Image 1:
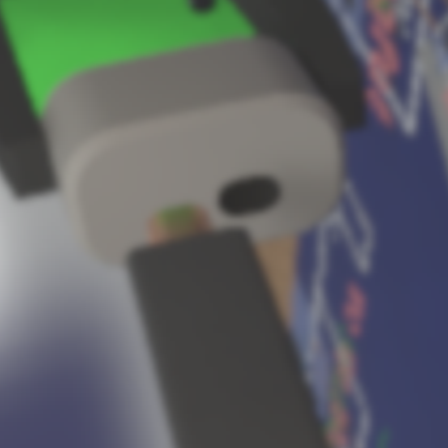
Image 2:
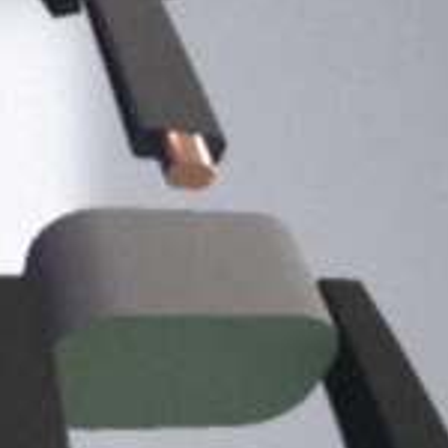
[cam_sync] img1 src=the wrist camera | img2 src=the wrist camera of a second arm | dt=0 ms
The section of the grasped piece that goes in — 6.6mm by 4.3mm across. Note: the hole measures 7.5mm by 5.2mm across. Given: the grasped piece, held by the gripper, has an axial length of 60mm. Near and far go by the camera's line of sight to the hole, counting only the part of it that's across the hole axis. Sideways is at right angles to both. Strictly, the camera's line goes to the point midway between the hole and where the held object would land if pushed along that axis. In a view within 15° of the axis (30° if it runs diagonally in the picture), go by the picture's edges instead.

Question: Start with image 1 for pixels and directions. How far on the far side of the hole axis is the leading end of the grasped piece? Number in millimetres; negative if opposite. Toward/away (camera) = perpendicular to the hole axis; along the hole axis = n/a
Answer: -8.5
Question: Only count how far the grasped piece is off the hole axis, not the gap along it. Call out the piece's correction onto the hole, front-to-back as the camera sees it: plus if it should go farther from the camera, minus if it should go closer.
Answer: +8.5 mm
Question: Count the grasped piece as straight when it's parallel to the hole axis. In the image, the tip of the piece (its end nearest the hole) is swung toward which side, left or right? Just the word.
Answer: right
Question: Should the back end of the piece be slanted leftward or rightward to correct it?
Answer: It should be slanted rightward.
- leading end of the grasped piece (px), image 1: (177, 222)
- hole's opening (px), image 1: (249, 196)
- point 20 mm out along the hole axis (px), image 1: (304, 303)
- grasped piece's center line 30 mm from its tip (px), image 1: (244, 424)
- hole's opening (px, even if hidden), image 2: (119, 276)
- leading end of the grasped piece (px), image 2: (190, 176)
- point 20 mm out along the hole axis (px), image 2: (87, 164)
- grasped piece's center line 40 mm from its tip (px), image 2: (127, 14)
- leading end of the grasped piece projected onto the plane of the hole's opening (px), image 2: (215, 239)
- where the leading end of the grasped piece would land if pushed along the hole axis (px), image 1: (153, 168)
